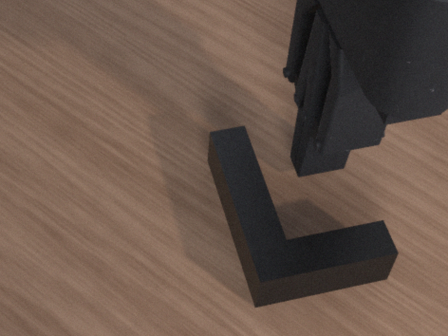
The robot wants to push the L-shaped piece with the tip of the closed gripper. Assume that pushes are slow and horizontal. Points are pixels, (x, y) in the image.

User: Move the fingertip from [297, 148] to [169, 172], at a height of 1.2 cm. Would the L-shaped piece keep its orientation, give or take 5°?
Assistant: No
